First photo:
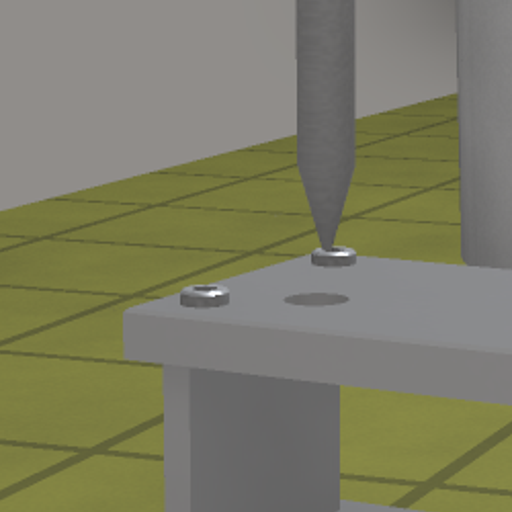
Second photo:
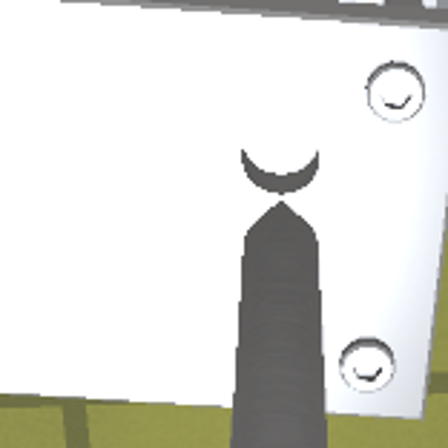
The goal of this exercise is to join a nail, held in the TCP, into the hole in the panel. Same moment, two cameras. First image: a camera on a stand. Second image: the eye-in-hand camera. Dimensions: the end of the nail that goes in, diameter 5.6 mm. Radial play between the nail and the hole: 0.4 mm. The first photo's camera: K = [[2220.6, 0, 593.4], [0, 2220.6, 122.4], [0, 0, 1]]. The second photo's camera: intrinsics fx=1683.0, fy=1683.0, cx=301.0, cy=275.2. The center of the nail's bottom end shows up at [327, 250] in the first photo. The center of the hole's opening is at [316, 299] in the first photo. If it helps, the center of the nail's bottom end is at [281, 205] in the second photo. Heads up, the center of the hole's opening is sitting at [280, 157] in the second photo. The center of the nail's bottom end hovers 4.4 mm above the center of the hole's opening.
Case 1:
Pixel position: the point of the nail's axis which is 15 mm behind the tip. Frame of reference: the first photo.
[326, 97]
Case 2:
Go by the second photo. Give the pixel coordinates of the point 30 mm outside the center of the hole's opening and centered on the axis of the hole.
[279, 319]
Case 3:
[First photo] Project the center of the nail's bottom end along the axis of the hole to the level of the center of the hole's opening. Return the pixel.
[327, 295]
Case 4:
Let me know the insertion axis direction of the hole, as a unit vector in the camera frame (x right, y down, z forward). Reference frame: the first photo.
[-0.01, 0.99, 0.12]
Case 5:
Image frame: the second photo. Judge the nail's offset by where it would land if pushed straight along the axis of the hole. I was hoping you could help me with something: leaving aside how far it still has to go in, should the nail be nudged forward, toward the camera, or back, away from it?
forward
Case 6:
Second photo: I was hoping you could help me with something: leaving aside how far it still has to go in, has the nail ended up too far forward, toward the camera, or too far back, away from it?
back
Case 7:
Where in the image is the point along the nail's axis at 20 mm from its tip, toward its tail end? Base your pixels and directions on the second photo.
[280, 313]
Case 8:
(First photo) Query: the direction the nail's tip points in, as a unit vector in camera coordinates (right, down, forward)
[-0.01, 0.99, 0.12]
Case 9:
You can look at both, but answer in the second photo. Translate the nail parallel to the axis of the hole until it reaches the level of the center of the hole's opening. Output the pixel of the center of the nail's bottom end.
[281, 184]
